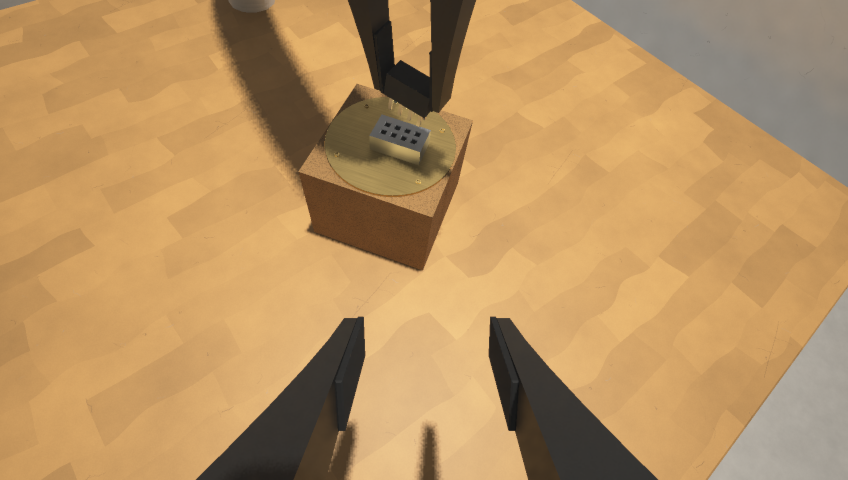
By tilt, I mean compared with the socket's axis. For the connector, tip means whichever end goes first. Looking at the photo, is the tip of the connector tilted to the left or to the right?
To the left.

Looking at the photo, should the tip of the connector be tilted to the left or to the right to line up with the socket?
To the right.

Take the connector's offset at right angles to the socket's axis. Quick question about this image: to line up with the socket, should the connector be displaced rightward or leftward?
It should be displaced leftward.

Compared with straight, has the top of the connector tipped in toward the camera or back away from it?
It has tipped 3 degrees in toward the camera.

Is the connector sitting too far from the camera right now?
Yes

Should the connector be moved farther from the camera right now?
No

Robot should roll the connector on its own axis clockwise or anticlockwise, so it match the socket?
anticlockwise
